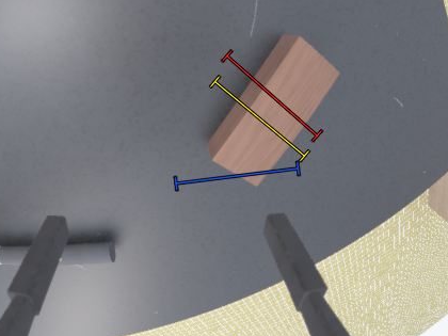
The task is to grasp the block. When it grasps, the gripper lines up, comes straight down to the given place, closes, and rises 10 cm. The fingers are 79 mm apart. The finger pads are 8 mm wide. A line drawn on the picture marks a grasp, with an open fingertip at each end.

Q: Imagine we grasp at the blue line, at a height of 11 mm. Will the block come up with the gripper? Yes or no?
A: No
